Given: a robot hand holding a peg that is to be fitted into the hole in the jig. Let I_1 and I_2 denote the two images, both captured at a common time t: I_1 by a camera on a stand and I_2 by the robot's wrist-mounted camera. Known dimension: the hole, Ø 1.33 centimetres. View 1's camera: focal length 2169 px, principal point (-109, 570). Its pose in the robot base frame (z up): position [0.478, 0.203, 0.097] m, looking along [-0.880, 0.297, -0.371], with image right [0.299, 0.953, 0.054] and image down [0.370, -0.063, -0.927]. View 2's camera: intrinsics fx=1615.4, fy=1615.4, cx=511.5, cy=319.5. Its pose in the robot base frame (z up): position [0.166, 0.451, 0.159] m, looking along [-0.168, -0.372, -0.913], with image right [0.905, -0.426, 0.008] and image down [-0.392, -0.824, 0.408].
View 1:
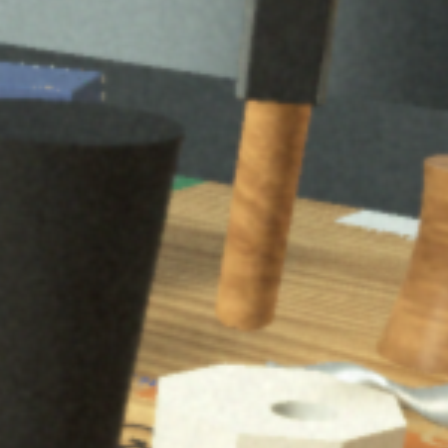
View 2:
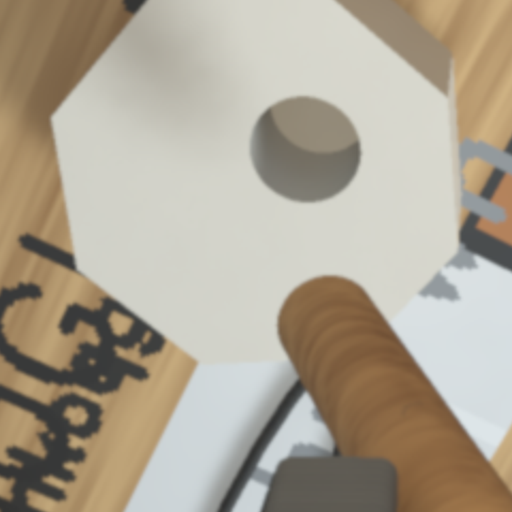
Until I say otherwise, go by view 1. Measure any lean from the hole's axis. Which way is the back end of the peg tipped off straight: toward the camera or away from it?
The back end is tipped toward the camera.
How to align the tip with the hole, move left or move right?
Right
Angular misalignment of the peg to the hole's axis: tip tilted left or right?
Left
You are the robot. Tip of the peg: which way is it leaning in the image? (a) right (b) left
b
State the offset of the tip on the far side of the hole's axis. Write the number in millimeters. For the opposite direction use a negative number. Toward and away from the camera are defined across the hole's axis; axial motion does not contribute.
-4.3
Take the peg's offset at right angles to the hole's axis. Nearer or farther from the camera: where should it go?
farther
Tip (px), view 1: (243, 316)
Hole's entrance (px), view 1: (304, 411)
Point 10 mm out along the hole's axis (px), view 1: (310, 362)
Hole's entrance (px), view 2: (305, 150)
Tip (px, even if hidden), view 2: (324, 319)
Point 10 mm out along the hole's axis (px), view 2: (295, 177)
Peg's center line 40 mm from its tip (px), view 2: (425, 479)
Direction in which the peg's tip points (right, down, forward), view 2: [-0.33, -0.36, 0.87]
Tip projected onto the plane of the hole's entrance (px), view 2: (339, 257)
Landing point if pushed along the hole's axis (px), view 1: (232, 410)
